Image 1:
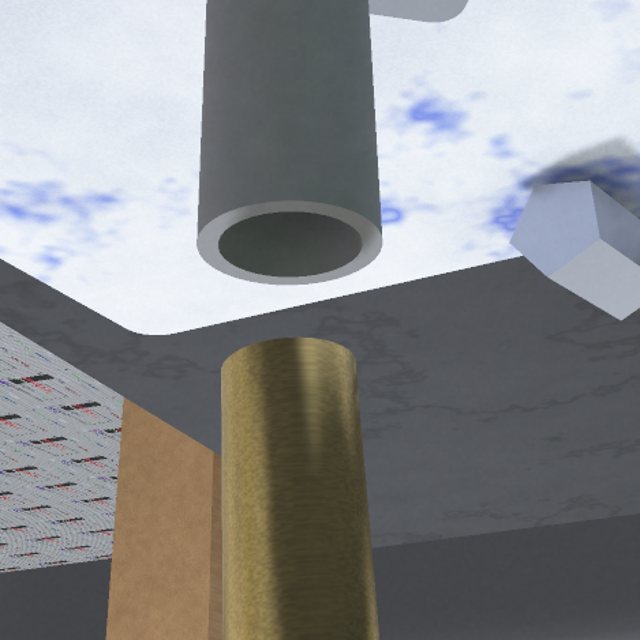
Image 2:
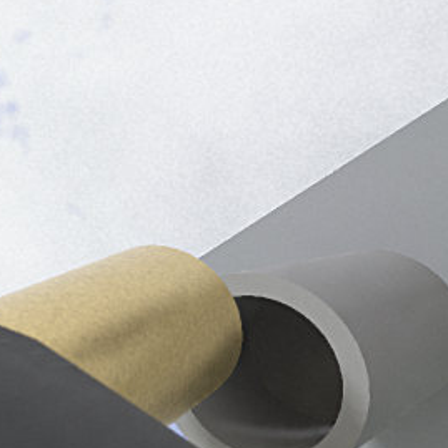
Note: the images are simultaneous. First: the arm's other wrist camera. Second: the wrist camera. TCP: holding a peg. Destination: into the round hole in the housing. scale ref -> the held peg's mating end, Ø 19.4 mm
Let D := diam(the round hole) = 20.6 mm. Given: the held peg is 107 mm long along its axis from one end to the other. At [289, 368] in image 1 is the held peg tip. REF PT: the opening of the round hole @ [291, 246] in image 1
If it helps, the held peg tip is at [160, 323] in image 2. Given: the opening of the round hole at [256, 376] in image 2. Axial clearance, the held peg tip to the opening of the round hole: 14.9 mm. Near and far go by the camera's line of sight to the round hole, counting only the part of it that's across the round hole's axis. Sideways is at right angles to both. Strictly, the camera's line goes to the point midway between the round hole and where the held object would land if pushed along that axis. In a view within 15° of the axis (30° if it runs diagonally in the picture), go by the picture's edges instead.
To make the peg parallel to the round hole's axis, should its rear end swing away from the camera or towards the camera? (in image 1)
Away
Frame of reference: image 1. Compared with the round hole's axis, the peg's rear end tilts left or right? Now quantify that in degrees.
Right, 2 degrees
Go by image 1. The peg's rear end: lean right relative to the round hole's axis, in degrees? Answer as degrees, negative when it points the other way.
2
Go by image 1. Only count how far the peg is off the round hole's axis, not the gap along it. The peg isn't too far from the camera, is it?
Yes, it is.
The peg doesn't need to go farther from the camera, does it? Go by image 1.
No, it doesn't.
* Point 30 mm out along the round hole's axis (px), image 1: [293, 450]
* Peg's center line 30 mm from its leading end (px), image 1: [299, 577]
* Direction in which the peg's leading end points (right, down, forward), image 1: [-0.14, -0.83, 0.53]
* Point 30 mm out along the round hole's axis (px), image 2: [169, 412]
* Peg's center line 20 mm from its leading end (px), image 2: [98, 357]
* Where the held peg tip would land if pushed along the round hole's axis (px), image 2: [202, 312]
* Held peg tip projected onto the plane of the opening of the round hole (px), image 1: [288, 276]
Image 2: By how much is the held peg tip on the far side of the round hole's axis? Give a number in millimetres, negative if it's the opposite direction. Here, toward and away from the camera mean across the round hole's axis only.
3.2
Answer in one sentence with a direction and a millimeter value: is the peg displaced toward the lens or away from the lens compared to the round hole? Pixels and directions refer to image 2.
It is displaced 3.2 mm away from the lens.
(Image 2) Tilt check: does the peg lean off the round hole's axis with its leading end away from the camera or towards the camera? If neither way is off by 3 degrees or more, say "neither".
neither
